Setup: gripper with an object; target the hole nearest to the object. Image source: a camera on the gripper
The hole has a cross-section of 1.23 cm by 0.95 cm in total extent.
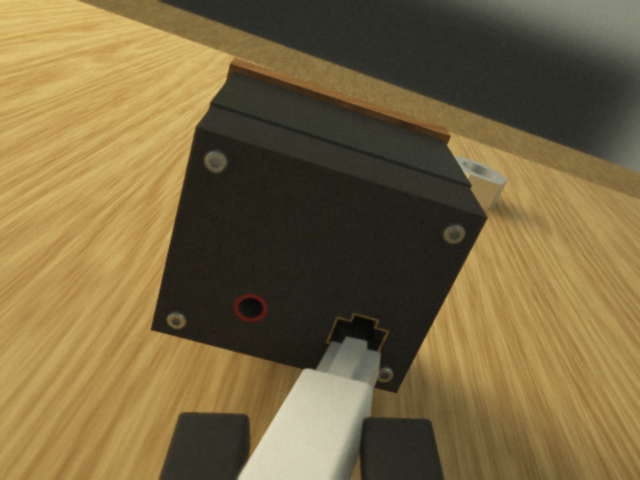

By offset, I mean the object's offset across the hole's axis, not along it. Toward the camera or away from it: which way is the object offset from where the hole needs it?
Away
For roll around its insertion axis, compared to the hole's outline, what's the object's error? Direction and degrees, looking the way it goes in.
Counterclockwise 16°
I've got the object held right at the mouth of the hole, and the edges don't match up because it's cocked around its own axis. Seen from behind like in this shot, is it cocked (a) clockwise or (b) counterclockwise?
b
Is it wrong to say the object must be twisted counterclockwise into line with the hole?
Yes
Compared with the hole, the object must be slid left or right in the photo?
Right
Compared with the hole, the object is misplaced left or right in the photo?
Left
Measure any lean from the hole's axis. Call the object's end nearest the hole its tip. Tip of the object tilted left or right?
Right
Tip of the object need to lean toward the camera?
Yes
